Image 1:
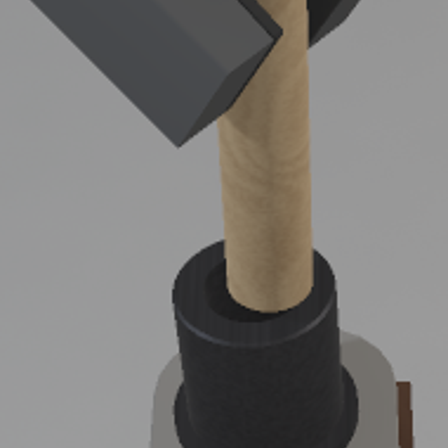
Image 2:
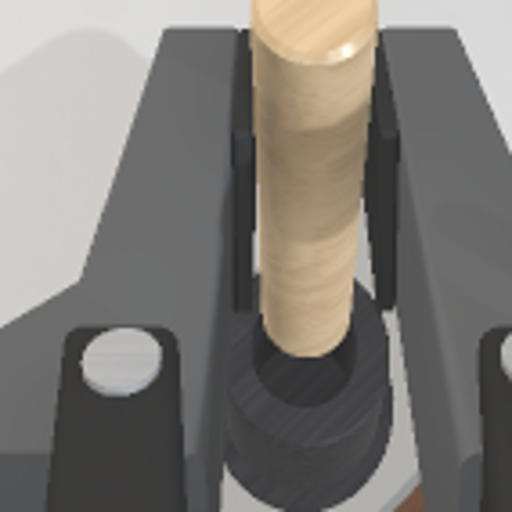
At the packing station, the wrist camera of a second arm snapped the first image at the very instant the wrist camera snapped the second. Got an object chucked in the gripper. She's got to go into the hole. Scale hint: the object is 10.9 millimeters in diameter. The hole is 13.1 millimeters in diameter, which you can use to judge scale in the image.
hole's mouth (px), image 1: [253, 286]
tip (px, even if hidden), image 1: [270, 284]
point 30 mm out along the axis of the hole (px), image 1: [235, 103]
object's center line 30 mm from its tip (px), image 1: [262, 102]
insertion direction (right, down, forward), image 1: [0.02, 0.71, 0.71]
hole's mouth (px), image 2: [304, 347]
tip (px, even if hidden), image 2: [306, 312]
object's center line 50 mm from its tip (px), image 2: [311, 98]
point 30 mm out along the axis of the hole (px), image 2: [308, 253]
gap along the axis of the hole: 2.4 mm
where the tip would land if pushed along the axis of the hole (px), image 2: [305, 318]
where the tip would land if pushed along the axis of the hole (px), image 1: [271, 298]
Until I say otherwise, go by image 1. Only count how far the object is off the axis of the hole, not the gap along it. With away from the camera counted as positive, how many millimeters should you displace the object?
2.5 mm
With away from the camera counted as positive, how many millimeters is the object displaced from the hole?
-2.5 mm
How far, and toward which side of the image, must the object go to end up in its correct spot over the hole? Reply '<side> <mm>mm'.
left 2.1mm
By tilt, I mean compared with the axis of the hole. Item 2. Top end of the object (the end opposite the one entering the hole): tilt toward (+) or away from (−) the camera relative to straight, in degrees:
2°
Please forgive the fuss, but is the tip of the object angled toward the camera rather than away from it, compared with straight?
No
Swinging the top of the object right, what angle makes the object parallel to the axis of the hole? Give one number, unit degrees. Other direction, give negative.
-2
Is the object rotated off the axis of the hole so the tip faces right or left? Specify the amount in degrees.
left, 2°
